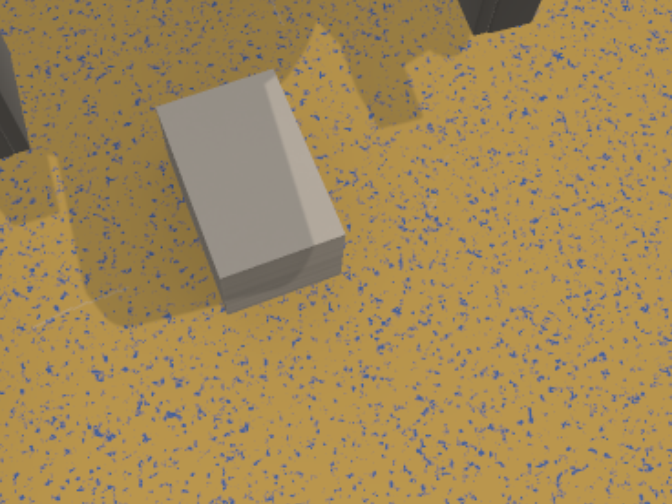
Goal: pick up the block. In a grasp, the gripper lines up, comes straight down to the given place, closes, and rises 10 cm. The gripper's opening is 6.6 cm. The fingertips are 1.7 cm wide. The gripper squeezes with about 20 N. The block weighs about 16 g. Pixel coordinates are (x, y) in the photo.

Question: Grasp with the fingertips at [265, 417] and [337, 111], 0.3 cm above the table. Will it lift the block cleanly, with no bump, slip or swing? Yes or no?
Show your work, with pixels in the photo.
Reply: Way in: clear.
The fingers overlap it by 1.7 cm from their tips.
They meet a corner or a slope.
That's too steep for friction to hold.
Answer: No
